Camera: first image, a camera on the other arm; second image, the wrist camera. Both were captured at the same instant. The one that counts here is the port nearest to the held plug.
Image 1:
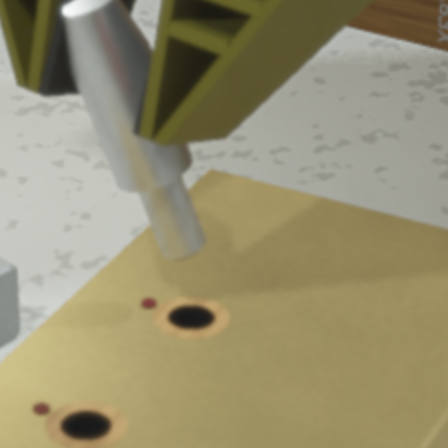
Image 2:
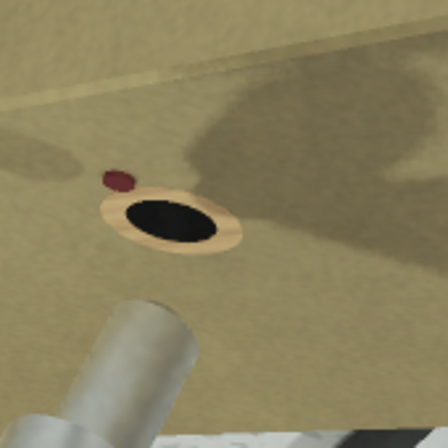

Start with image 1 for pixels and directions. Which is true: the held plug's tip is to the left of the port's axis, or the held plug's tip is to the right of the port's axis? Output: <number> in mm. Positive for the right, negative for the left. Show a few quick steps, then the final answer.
Tip at [186, 252], port at [191, 317]
Gap along the axis ≈ 7.6 mm
Pushed straight in, it lands at [186, 307]
Its miss has a component of 5.2 px to the left
Scale that way ≈ 8.48 px/mm
Offset = 5.2 / 8.48 = 0.6 mm
So: -0.6
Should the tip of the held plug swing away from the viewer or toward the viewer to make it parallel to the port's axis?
away
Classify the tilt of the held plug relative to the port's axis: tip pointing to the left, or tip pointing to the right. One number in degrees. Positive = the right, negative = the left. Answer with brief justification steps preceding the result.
Tip at [186, 252]
30 mm back along its center line: [98, 25]
If it were straight, that would be at [187, 17]
The difference has a component of 89.4 px to the left
At about 9.03 px/mm, that's 89.4 / 9.03 = 9.9 mm
Its rear end leans asin(9.9 / 30) = 19° that way, so its tip points to the right
So: 19
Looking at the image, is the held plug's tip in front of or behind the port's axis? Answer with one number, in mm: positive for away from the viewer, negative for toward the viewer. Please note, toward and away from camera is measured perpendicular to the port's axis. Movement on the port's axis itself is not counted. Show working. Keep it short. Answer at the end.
Image 1: tip at [186, 252], port at [191, 317]
Image 2: tip at [161, 322], port at [171, 221]
Let g be the gap along the axis, d the offset away from image 1's camera, and s the offset to the right in image 1
s ≈ -0.6 mm
In image 1 it looks 7.6 mm out along the axis: 0.84 g + 0.54 d = 7.6
In image 2 it looks 5.9 mm out along the axis: 0.91 g - 0.39 d + 0.18 s = 5.9
Solving: g = 7.6 mm, d = 2.3 mm
So: 2.3
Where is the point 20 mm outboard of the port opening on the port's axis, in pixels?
[192, 168]
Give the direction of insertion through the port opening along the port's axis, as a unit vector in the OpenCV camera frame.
[0.05, 0.89, 0.46]
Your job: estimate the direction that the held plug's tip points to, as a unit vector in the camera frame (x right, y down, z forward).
[0.37, 0.86, 0.34]
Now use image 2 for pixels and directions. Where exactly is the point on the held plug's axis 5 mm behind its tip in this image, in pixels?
[125, 388]
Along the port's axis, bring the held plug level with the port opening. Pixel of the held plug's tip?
[179, 206]
